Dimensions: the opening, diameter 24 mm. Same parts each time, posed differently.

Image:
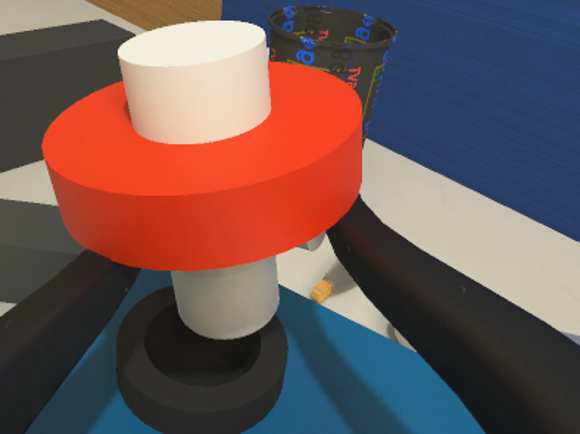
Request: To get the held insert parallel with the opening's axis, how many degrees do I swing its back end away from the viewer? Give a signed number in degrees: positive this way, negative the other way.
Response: -0.7
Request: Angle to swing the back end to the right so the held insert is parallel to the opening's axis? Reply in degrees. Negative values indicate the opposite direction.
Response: 10.5
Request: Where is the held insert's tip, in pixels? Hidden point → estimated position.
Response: (229, 303)
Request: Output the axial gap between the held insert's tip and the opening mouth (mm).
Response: 6.1 mm

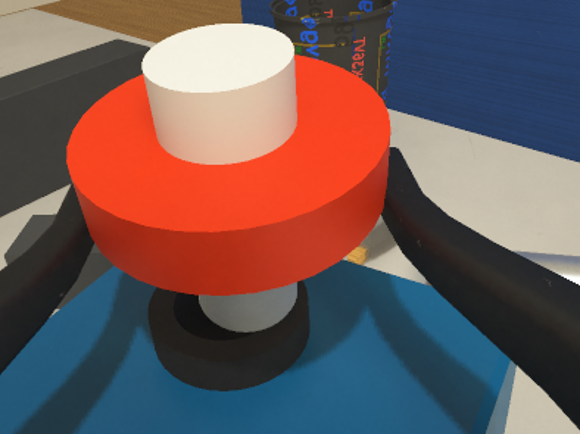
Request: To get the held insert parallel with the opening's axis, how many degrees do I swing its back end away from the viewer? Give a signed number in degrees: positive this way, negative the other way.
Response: 7.7
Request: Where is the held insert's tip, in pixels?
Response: (248, 293)
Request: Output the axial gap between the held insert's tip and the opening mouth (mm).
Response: 3.2 mm

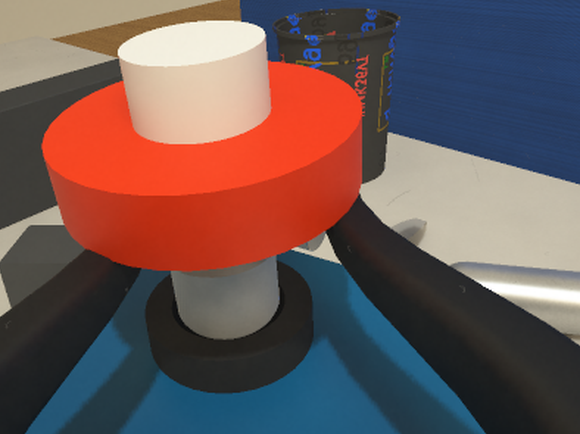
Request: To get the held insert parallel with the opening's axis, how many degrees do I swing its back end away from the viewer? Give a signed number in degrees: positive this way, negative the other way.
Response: 3.5
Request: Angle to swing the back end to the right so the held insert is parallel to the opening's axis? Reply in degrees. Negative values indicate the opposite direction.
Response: 1.3
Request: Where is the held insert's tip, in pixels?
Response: (229, 303)
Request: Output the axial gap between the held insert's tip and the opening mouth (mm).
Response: 0.8 mm

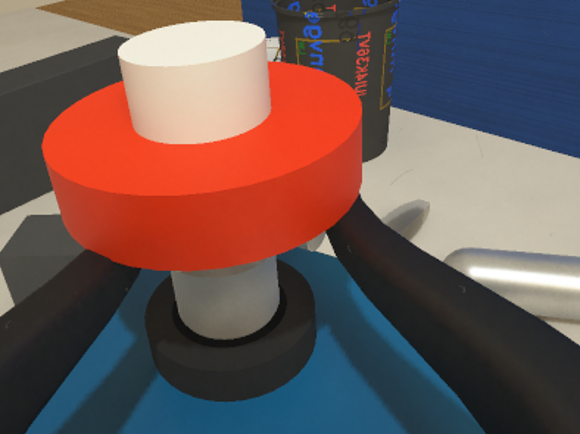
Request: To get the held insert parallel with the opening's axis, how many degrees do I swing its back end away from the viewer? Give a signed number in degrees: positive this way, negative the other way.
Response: 0.0
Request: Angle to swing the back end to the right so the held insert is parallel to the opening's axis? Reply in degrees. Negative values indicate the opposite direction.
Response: 0.0
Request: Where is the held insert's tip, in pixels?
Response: (229, 303)
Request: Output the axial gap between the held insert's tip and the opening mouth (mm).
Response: 0.2 mm

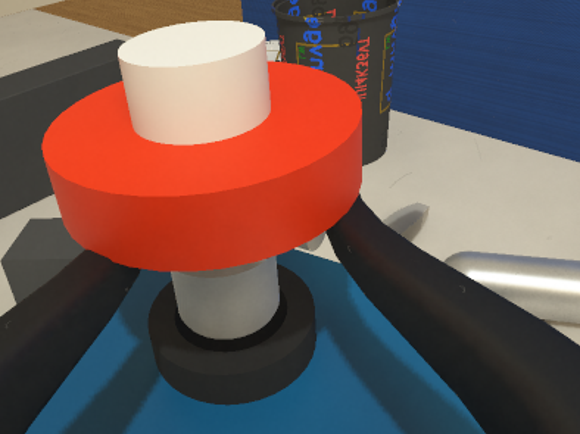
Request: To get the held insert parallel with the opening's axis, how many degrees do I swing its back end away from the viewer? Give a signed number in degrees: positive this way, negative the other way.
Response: 0.1
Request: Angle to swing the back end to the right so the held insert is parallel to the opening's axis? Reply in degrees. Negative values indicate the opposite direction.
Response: 0.1
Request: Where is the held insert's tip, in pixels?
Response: (229, 303)
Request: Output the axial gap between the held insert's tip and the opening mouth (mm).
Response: 2.6 mm

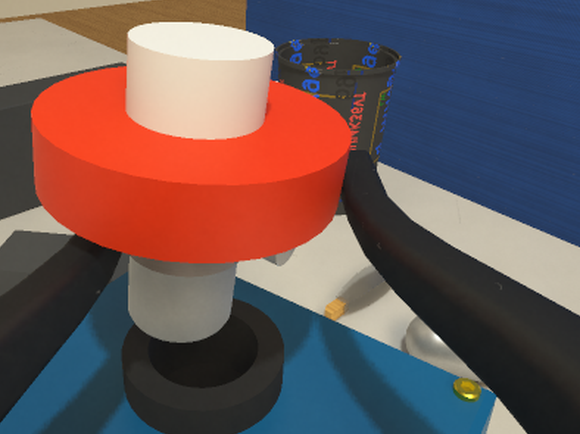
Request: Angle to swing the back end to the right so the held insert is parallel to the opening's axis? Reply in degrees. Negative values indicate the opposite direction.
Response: -5.4
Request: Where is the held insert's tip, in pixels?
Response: (179, 308)
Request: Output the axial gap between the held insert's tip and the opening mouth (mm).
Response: 12.1 mm

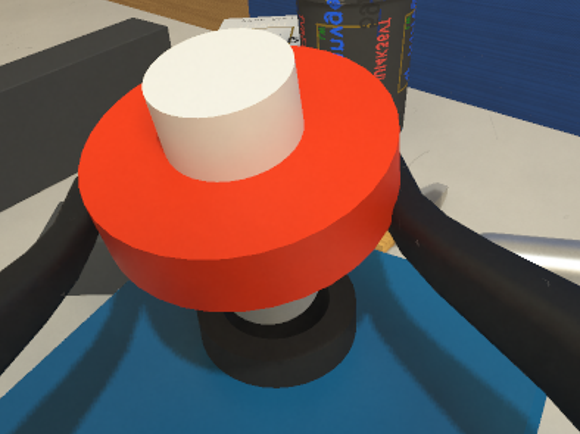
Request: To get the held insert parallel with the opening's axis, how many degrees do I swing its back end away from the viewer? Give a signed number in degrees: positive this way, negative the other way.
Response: 10.1
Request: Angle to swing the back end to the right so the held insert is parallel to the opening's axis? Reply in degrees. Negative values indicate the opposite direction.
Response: 5.1
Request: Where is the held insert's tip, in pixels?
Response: (271, 284)
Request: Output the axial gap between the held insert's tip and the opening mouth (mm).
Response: 4.3 mm
